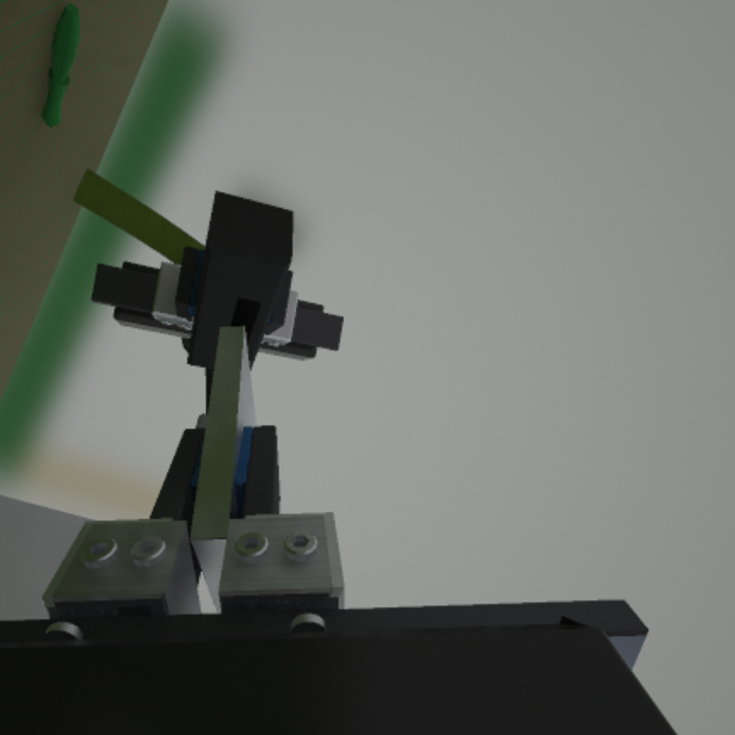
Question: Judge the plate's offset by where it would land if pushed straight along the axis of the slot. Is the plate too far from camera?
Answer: No
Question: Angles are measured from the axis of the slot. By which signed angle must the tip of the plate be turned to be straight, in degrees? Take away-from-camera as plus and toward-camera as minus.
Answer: -14°
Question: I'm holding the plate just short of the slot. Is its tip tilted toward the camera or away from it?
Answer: Away from the camera.
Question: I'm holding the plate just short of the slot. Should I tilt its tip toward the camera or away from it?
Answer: Toward the camera.
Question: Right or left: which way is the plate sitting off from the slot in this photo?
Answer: right
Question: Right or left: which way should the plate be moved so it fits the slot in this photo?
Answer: left
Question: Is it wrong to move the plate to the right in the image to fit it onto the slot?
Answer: Yes
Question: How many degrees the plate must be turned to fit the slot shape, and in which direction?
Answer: 18° clockwise
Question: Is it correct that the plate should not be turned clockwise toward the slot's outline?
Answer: No
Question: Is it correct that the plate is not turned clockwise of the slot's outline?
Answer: Yes
